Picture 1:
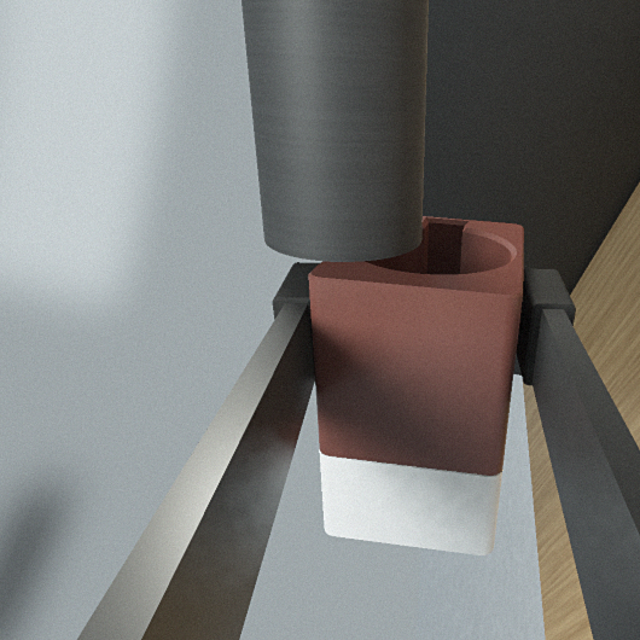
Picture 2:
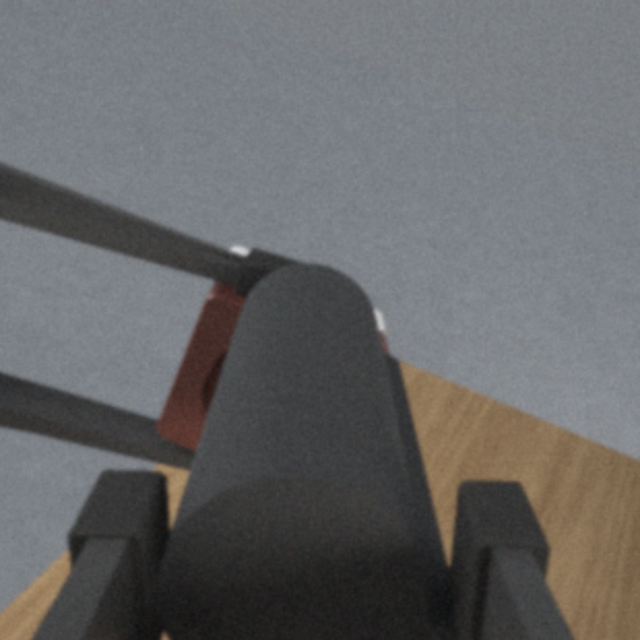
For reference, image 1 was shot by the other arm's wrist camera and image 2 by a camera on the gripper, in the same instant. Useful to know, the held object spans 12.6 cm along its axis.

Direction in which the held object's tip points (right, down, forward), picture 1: [-0.06, 0.90, 0.42]
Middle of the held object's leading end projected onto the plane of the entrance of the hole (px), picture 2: (308, 334)
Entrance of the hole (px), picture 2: (275, 405)
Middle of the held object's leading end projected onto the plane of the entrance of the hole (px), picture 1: (345, 237)

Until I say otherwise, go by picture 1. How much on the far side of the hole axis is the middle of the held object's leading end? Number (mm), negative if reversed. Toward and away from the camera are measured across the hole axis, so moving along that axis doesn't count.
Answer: +4.9

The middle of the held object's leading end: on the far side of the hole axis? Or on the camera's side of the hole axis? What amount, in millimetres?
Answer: Far side, 4.9 mm
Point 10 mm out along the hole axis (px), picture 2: (273, 419)
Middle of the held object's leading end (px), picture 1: (345, 237)
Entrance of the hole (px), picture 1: (433, 245)
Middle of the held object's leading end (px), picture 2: (308, 335)
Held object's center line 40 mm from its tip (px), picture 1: (338, 36)
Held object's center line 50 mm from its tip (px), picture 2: (304, 402)

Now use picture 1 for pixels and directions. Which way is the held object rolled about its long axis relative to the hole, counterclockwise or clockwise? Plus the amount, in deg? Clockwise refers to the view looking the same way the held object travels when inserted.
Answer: Clockwise, 2 degrees

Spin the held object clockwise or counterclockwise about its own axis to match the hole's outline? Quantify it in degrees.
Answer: Counterclockwise, 2 degrees

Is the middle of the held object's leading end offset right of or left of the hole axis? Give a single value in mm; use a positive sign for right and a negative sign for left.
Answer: -19.5
